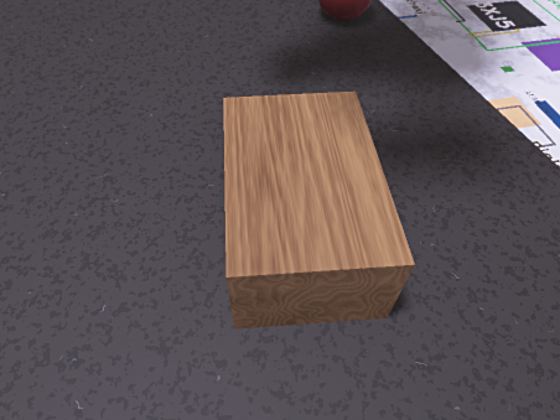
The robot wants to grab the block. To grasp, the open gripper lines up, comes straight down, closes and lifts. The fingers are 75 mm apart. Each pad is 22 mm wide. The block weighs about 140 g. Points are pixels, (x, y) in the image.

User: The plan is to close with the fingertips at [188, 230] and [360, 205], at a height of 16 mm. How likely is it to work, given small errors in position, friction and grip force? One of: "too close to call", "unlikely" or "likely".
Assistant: unlikely
